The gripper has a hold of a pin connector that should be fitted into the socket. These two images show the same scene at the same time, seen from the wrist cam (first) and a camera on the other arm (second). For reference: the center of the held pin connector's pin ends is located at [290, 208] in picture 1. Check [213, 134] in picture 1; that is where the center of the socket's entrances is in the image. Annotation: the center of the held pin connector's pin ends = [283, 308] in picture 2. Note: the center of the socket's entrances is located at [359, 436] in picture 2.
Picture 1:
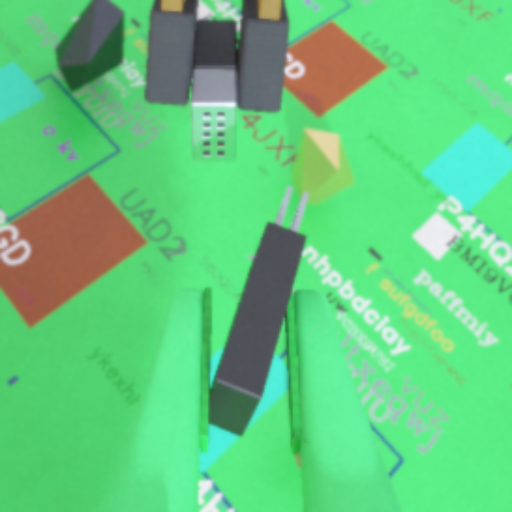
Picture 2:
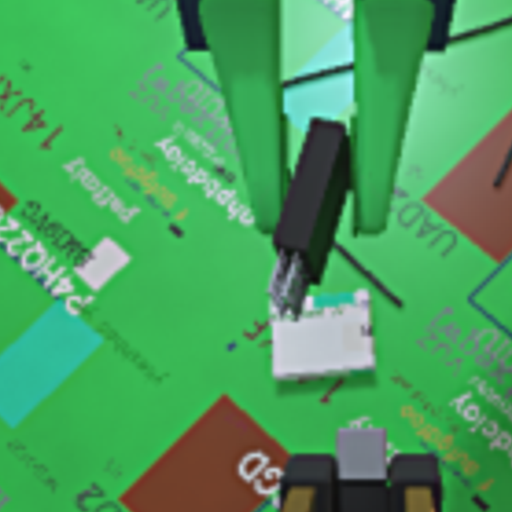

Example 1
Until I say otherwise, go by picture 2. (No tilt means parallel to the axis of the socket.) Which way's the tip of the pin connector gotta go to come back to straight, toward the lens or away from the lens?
Away
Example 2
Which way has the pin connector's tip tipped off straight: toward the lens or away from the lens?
Toward the lens, by 2°.
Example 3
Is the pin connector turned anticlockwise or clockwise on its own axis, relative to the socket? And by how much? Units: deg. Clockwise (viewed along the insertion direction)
Clockwise, 10 degrees
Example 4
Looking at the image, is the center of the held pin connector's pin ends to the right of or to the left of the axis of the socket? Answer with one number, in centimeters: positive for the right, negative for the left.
-1.24
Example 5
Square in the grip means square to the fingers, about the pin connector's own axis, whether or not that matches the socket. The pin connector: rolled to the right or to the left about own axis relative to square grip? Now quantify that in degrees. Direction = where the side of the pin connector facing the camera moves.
Left, 10 degrees
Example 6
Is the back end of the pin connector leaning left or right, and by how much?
Right, 17°
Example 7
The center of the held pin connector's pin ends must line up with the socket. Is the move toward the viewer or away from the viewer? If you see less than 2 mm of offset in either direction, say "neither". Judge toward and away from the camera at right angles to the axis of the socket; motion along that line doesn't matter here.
Away
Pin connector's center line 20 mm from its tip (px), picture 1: [254, 326]
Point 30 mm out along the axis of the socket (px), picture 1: [209, 284]
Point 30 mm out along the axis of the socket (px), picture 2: [355, 269]
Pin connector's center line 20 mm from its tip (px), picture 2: [316, 201]
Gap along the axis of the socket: 2.08 cm
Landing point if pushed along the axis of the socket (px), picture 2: [284, 429]
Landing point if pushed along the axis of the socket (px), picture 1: [284, 110]
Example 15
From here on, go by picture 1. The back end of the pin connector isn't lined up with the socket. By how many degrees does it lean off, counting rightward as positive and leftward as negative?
-17°
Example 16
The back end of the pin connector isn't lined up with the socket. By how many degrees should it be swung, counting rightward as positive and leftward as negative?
+17°
